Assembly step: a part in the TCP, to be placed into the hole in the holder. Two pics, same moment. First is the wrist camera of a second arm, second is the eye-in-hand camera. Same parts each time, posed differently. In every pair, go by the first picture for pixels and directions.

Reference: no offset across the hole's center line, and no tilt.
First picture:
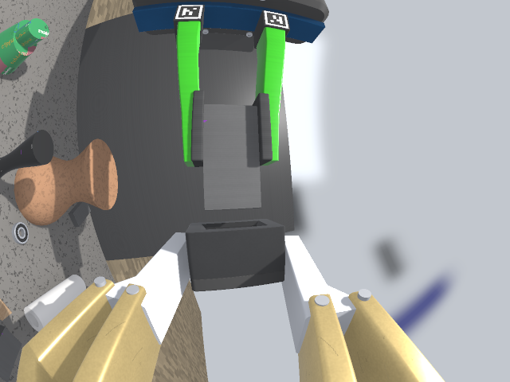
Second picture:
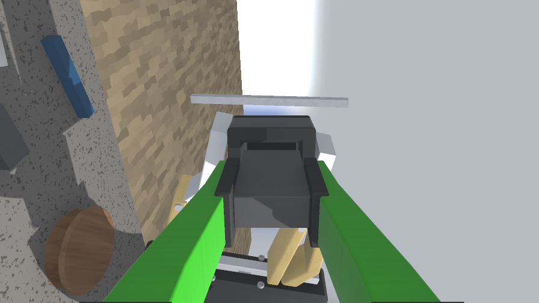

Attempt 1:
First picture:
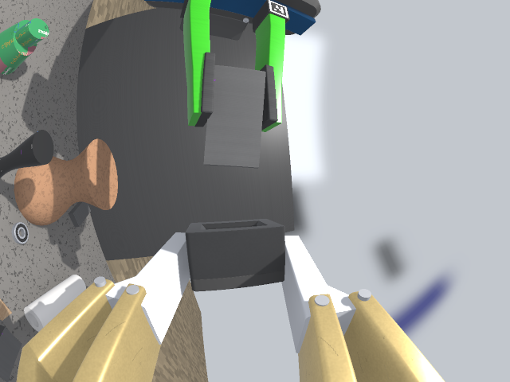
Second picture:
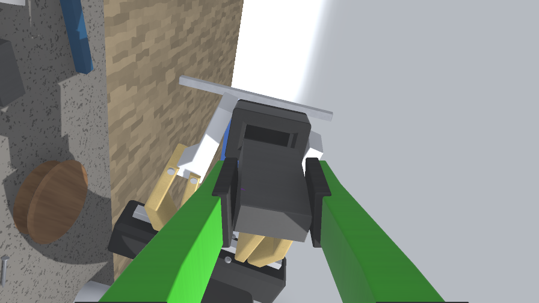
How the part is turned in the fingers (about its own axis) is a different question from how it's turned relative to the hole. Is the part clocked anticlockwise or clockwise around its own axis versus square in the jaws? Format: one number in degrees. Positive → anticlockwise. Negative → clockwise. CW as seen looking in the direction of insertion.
-14
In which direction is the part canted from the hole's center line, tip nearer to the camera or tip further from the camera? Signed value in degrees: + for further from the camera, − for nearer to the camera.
+8
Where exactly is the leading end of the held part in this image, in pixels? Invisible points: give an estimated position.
(230, 166)
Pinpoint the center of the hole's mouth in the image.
(232, 224)

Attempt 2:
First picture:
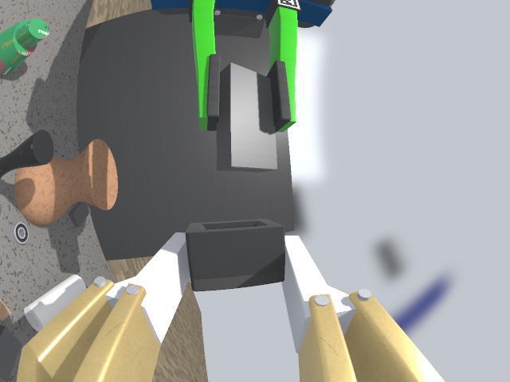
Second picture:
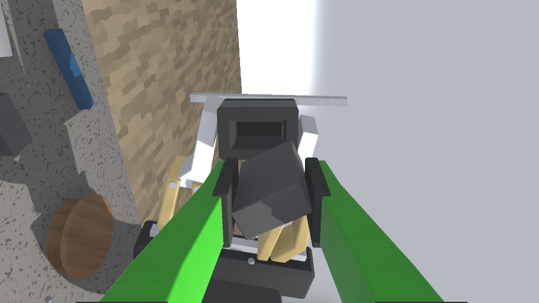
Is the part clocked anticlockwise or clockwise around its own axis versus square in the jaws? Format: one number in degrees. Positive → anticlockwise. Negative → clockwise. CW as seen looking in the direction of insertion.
+26
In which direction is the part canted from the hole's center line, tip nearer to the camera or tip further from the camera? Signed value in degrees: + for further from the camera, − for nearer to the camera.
0
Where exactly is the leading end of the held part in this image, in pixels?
(248, 170)
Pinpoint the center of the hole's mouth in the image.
(232, 224)

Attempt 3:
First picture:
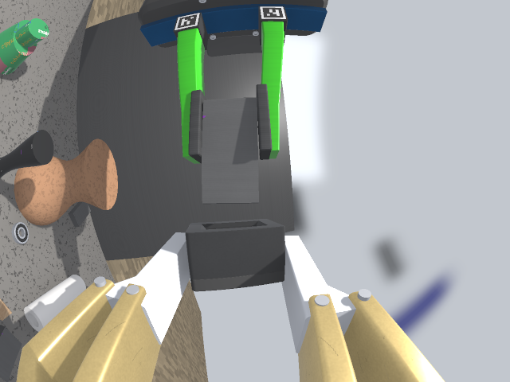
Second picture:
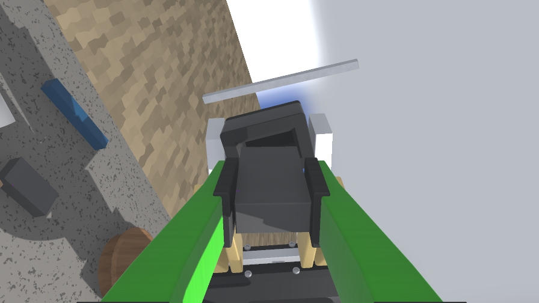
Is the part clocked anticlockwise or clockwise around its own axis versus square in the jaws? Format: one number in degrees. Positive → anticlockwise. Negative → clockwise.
0
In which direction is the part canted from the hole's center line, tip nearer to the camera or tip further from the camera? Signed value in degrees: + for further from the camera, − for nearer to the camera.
+2
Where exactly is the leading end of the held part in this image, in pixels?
(231, 202)
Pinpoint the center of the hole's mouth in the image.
(232, 224)
